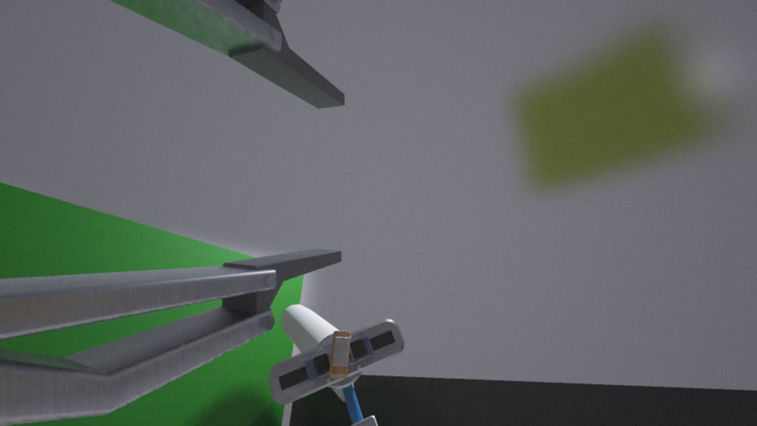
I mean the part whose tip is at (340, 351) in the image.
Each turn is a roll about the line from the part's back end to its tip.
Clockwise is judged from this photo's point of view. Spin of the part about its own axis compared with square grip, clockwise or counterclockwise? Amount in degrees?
Clockwise, 24 degrees

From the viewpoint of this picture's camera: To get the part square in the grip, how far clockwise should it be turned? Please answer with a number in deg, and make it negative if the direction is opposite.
-24
